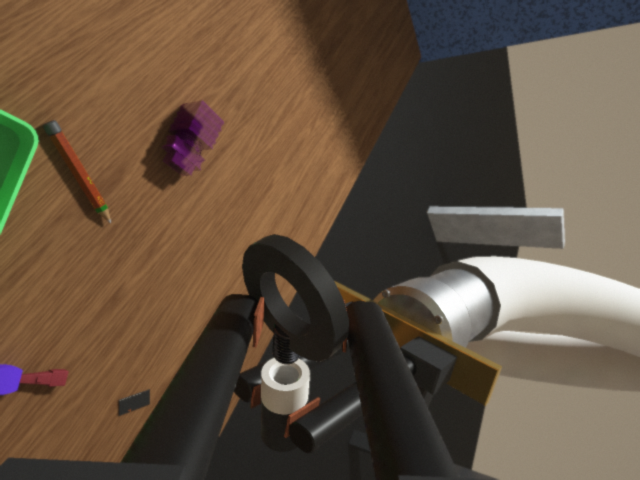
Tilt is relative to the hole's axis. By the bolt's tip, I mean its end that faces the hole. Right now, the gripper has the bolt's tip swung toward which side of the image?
Left
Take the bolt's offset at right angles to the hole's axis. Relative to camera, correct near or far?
Far
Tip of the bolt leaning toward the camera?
No
